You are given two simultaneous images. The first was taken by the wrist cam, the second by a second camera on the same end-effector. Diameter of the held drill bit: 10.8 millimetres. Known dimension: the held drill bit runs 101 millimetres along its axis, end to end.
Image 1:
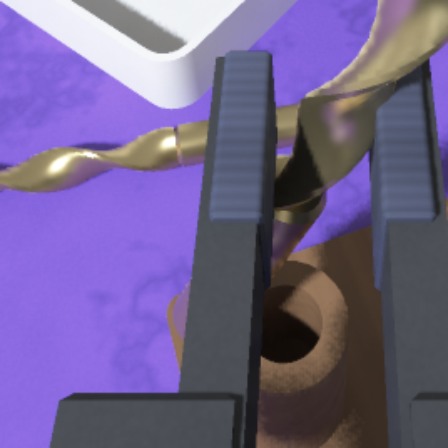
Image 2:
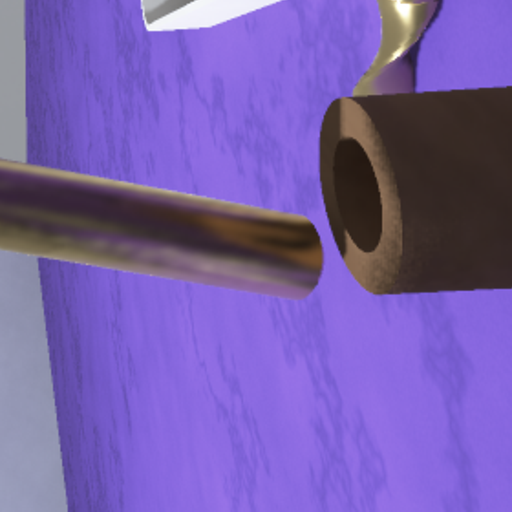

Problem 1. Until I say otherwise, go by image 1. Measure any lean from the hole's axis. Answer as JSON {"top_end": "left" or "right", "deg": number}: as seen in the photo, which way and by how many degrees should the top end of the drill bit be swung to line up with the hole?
{"top_end": "left", "deg": 21.5}
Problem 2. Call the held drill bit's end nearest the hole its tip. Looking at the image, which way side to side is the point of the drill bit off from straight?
Left
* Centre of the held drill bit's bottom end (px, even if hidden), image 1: [201, 318]
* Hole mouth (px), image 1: [284, 323]
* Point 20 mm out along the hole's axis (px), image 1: [280, 273]
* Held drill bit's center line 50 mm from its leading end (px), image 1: [304, 168]
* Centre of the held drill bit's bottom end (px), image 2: [302, 258]
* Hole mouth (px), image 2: [356, 193]
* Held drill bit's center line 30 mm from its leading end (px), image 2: [87, 219]
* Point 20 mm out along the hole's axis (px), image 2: [185, 203]
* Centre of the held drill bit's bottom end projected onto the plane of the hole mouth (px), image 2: [332, 256]
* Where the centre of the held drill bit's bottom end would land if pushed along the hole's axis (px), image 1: [204, 327]
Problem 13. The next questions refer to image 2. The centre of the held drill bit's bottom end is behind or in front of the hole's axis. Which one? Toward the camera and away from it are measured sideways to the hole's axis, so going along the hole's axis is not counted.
Behind
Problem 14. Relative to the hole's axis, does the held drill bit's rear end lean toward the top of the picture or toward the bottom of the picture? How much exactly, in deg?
Up, 11.8°
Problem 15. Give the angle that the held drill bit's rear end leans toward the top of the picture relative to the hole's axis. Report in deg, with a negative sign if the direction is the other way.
11.8
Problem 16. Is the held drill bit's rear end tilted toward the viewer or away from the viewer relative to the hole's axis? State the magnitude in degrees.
Toward, 18.4°
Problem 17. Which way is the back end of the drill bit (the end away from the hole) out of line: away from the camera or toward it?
Toward it
